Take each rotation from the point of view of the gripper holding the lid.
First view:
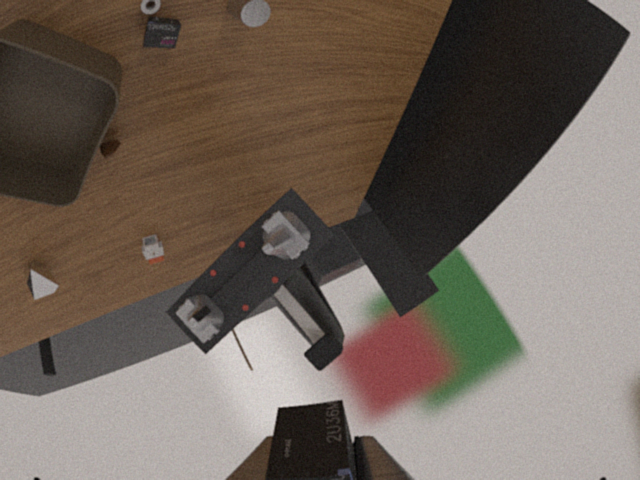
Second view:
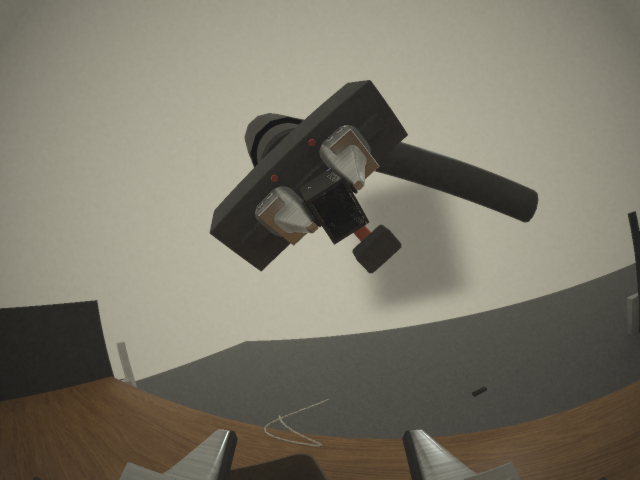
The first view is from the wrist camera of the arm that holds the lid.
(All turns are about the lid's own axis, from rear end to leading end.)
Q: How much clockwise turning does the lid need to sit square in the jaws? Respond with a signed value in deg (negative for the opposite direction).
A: 11
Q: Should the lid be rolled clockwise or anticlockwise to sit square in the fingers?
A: clockwise
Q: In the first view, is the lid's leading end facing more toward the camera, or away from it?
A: away
